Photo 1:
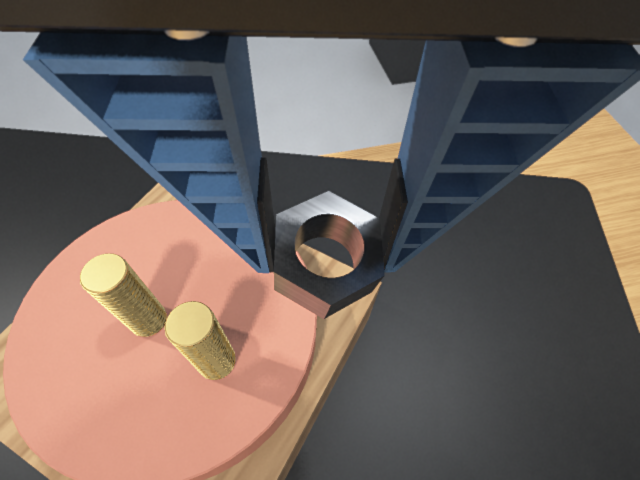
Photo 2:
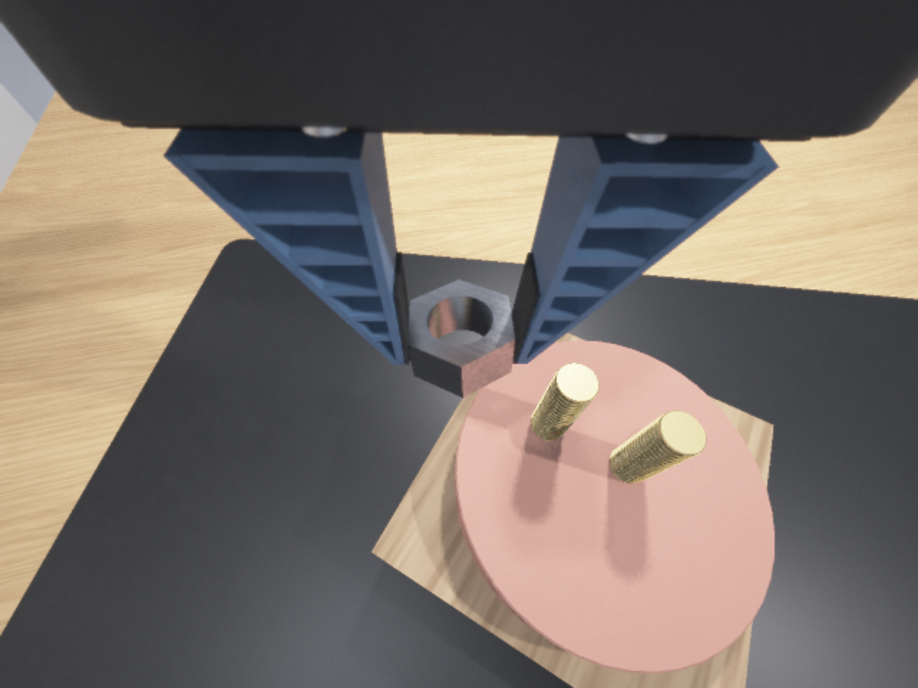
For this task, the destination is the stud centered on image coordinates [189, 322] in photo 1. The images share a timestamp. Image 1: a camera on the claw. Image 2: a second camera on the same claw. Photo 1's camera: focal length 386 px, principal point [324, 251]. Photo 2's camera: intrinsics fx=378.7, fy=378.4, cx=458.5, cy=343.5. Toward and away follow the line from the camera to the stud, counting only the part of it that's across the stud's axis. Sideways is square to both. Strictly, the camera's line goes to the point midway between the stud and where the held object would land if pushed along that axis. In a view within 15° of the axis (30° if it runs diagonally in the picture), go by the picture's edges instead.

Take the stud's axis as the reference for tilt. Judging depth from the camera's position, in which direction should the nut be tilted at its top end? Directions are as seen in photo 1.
Away from the camera's position
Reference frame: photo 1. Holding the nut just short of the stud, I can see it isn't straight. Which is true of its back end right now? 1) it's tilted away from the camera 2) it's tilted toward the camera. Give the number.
2
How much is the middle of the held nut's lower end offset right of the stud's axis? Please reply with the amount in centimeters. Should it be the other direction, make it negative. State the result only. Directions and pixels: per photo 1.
4.14
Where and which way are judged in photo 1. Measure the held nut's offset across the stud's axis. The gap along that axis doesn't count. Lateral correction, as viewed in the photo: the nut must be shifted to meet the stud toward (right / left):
Left
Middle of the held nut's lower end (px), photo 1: [323, 265]
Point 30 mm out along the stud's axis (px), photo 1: [158, 279]
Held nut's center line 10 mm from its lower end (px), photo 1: [327, 250]
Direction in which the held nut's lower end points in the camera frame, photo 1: [-0.11, 0.39, 0.91]
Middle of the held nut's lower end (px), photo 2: [461, 352]
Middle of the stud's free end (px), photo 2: [577, 381]
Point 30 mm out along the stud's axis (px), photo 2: [609, 335]
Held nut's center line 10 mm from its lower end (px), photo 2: [460, 328]
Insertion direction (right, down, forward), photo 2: [-0.04, 0.52, 0.85]
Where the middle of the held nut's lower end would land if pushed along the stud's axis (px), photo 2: [458, 394]
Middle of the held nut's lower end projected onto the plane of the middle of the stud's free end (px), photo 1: [320, 307]
